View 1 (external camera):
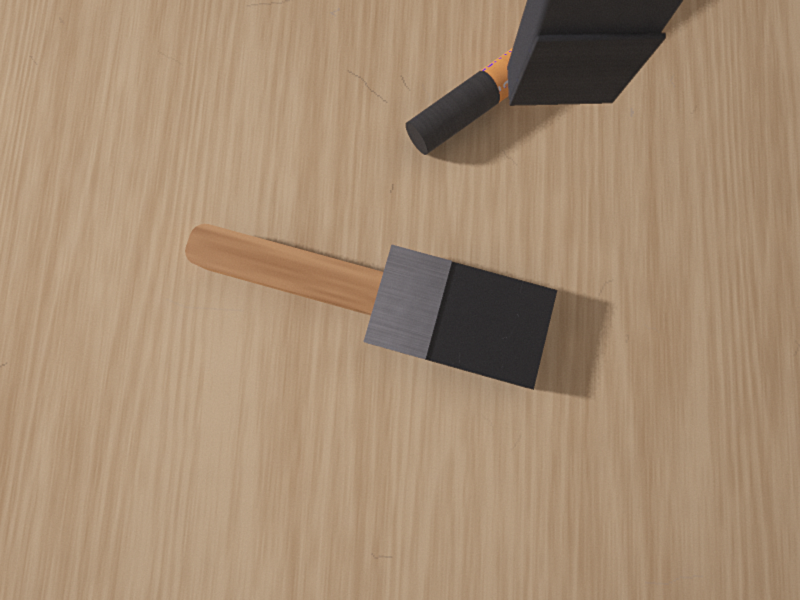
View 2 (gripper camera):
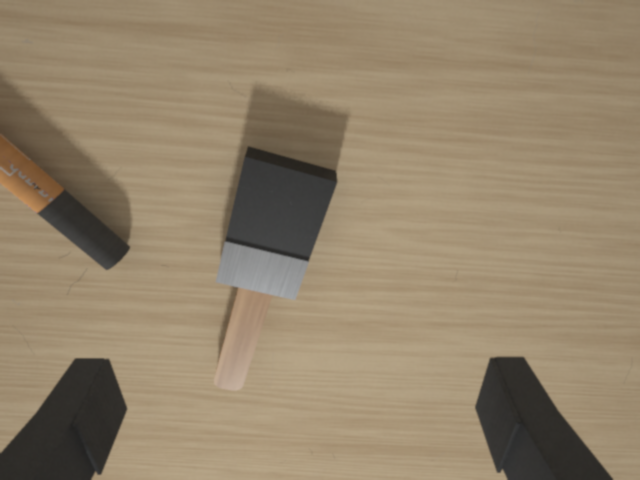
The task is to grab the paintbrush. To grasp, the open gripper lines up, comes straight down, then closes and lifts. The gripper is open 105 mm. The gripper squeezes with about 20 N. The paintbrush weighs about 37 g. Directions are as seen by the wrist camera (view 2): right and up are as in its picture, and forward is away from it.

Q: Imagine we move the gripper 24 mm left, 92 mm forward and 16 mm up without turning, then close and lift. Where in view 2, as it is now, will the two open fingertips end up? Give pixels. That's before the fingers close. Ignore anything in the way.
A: [153, 292] and [366, 292]

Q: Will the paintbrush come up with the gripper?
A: No

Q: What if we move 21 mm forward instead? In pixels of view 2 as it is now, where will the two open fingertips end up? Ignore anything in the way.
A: [147, 364] and [459, 363]

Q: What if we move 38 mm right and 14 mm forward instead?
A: [256, 370] and [584, 369]

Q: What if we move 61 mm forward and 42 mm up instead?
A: [183, 239] and [430, 239]

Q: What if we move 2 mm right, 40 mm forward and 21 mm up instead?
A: [170, 295] and [448, 295]
